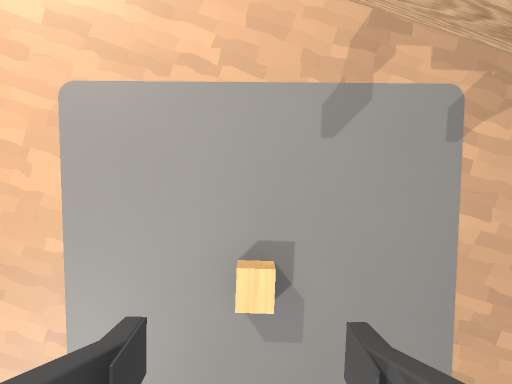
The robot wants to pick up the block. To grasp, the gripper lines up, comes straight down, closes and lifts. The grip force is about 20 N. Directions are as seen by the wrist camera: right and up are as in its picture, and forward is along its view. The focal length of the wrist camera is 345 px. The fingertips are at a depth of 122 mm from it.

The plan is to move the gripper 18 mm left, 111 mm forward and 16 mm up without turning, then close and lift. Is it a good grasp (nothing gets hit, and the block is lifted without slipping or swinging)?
No.
